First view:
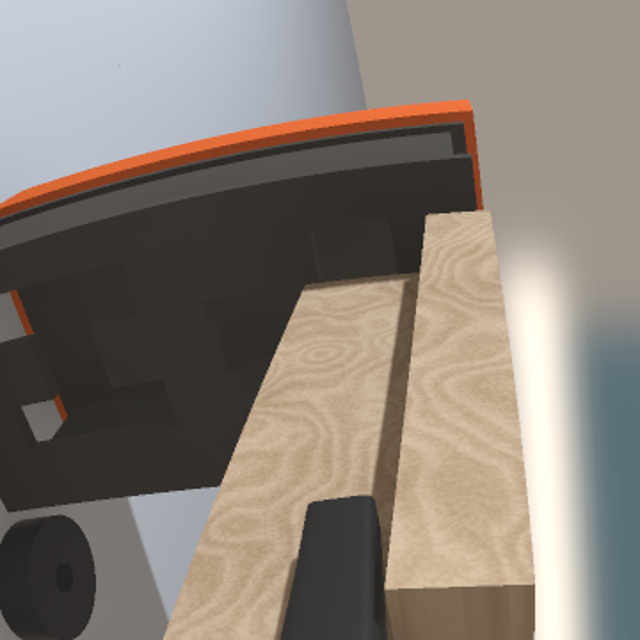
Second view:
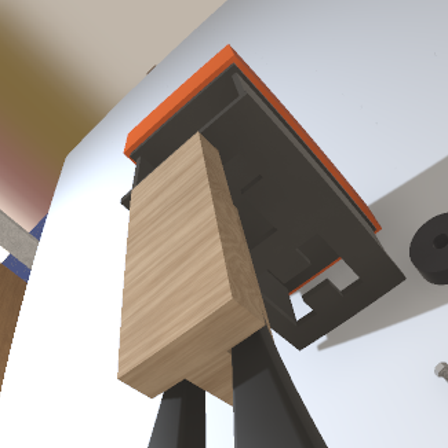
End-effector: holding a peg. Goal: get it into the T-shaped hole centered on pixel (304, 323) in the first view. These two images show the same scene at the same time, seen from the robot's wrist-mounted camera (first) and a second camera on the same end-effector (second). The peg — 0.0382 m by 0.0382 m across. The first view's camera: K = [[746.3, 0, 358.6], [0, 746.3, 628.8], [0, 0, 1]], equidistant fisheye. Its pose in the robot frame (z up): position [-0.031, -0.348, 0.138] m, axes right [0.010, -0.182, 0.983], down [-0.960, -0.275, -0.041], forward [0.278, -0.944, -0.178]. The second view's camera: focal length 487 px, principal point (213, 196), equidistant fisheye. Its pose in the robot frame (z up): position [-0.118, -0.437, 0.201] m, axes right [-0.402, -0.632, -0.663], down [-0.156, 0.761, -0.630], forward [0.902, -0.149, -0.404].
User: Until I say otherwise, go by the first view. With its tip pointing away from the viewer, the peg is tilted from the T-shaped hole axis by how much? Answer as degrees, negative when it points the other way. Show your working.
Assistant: If it were straight, the peg would be seen about 22° from end-on
It's seen about 24° from end-on
Its tail end leans 24 - 22 = 2° away from the viewer, so its tip points toward the viewer
So: -2
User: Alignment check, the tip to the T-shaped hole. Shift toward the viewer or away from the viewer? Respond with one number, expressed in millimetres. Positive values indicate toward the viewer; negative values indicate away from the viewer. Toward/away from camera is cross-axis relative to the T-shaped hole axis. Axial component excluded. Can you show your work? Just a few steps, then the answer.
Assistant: The first view: tip at (403, 305), T-shaped hole at (304, 323)
The second view: tip at (195, 190), T-shaped hole at (233, 213)
Let g be the gap along the axis, d the offset away from the first view's camera, and s the offset to the right in the first view
s ≈ 18.9 mm
In the first view it looks -11.0 mm out along the axis: 0.43 g + 0.9 d - 0.12 s = -11.0
In the second view it looks -12.7 mm out along the axis: 0.53 g - 0.12 d - 0.84 s = -12.7
Solving: g = 3.4 mm, d = -11.3 mm
So: -11.3
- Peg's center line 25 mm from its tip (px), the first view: (395, 361)
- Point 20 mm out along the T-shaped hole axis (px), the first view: (288, 364)
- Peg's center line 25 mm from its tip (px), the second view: (200, 221)
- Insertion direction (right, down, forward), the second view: [-0.07, -0.49, 0.87]
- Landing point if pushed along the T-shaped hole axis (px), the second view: (195, 186)
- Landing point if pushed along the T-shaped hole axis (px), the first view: (404, 299)
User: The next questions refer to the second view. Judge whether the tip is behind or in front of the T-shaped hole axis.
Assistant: In front
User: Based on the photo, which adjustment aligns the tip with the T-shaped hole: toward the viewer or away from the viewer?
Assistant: Away
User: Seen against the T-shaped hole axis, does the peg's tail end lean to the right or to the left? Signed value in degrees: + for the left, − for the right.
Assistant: -2
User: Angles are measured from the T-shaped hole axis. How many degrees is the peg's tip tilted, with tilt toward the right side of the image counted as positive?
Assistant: -2°
